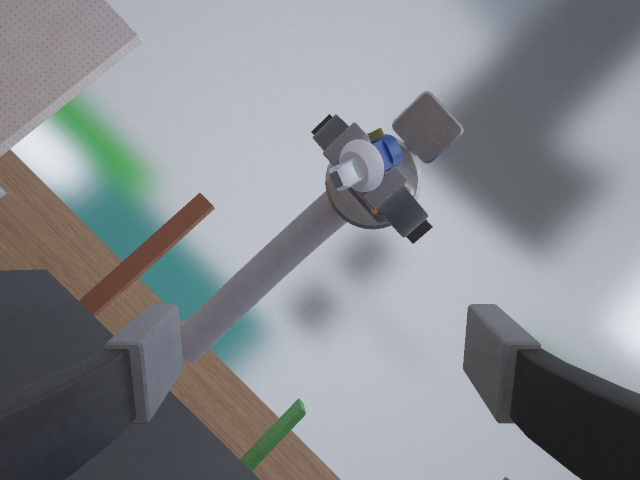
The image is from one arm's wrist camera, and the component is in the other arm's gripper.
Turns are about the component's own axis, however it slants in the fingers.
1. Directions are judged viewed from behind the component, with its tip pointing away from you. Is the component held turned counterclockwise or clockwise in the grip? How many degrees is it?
20° counterclockwise
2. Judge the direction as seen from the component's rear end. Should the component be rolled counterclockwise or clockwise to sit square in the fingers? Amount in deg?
20° clockwise
